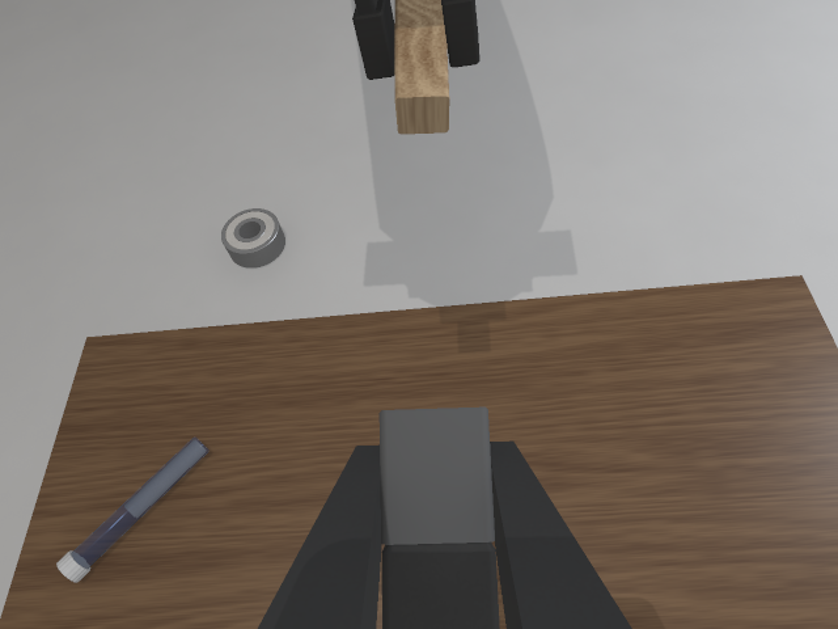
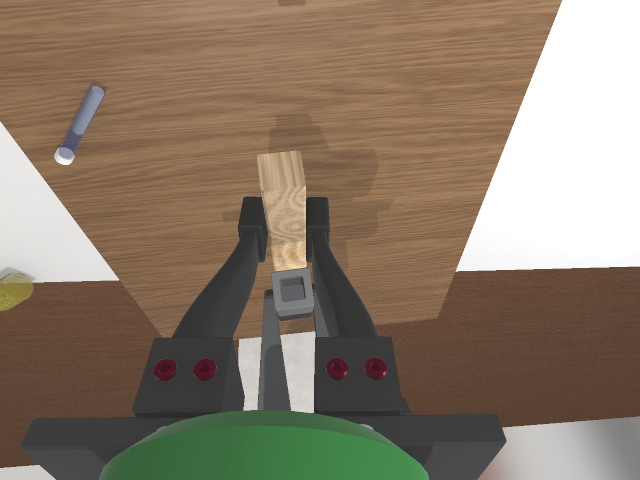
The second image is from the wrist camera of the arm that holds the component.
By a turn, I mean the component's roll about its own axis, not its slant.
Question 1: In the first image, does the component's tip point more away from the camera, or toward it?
Toward

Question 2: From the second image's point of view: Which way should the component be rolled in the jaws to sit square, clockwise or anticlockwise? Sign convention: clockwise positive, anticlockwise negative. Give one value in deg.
8.2

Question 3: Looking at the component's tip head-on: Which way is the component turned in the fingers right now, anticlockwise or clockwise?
Clockwise
